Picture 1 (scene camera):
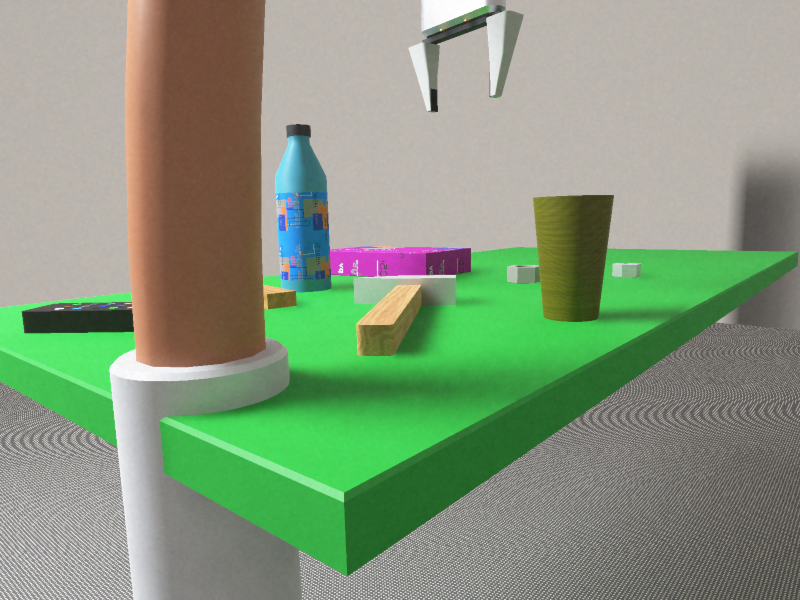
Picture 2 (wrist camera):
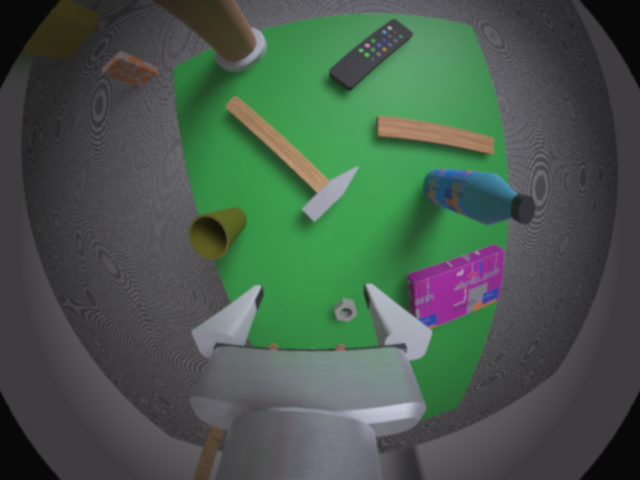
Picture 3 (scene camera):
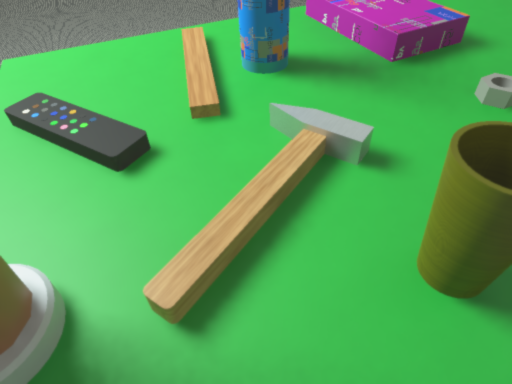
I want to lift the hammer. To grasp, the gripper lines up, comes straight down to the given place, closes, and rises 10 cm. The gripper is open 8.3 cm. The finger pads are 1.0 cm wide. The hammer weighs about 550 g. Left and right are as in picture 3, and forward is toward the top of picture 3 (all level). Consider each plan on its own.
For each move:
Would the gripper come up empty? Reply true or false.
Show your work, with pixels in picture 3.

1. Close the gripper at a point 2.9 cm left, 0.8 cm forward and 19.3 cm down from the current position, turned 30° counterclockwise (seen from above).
Open fingertips: [320, 119] and [387, 154]
Their height above the table: 0.7 cm
Way in: clear.
The fingers overlap it by 2.0 cm from their tips.
They meet a corner or a slope.
That's too steep for friction to hold.
Answer: true

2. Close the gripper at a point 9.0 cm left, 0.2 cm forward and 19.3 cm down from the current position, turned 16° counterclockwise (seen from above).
Open fingertips: [270, 121] and [315, 164]
Their height above the table: 0.7 cm
Way in: a finger hits the hammer at [271, 104].
Answer: true
